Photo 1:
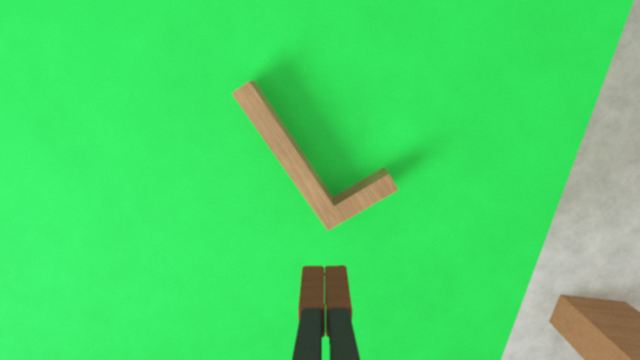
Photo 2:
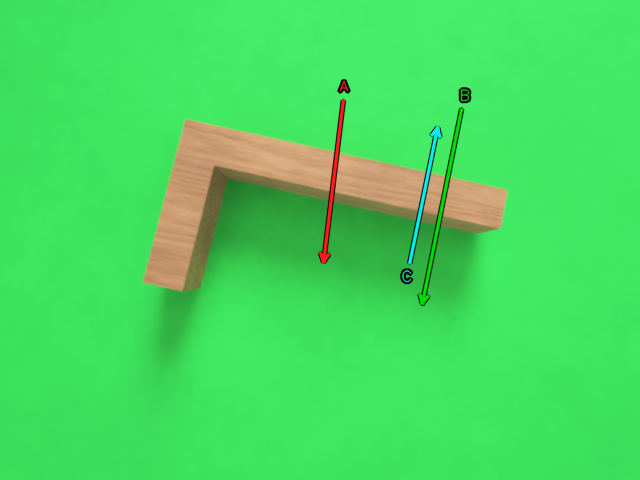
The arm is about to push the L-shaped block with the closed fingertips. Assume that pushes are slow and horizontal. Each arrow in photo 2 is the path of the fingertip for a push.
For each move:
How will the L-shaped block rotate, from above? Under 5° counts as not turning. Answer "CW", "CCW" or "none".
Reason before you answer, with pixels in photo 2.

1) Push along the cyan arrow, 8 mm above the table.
Center of mass: [297, 192]
Path: [409, 262] to [437, 127]
Looking along the push, its line passes 60 mm right of the center of mass.
Pushing on the right turns it counterclockwise.
Answer: CCW
